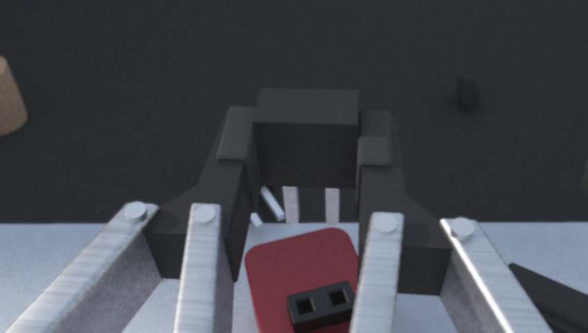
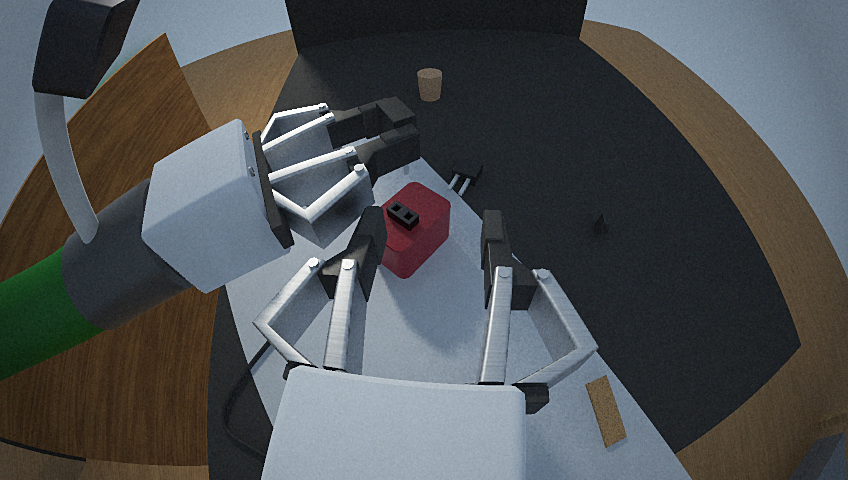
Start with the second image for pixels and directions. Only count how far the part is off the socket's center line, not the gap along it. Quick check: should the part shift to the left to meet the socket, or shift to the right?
It should shift to the left.

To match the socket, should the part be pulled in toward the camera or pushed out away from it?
Pulled in

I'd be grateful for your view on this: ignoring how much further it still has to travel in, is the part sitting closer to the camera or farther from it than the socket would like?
farther

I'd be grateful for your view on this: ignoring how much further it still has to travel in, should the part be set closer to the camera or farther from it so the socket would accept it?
closer

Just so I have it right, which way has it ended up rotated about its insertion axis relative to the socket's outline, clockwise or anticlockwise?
Clockwise

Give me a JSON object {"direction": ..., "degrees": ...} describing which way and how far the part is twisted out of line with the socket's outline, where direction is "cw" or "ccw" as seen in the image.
{"direction": "cw", "degrees": 21}
